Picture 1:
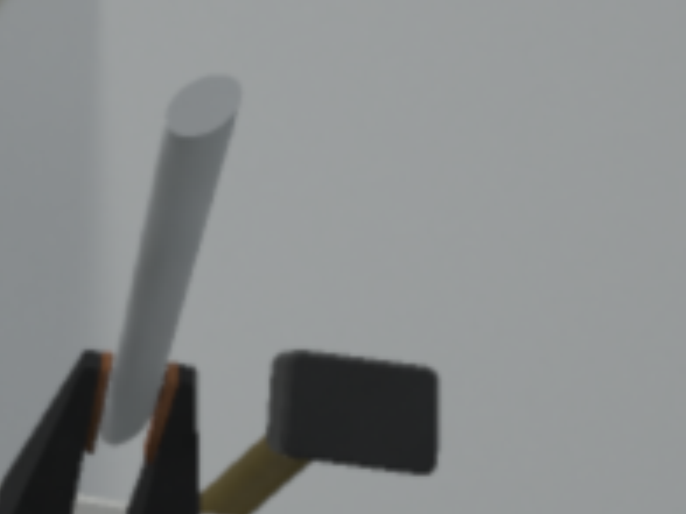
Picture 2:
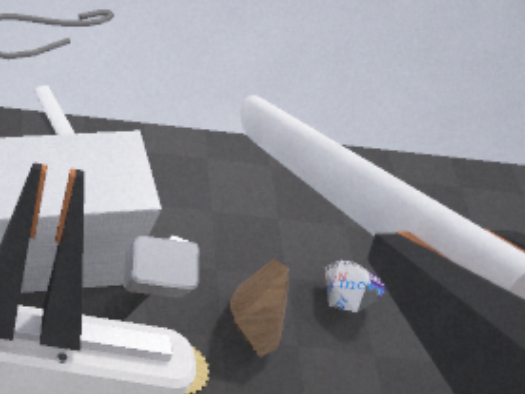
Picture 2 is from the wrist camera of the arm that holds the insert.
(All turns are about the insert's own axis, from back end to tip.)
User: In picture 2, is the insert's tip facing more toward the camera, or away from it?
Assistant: Away

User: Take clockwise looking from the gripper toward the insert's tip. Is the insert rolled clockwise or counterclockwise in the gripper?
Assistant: Counterclockwise
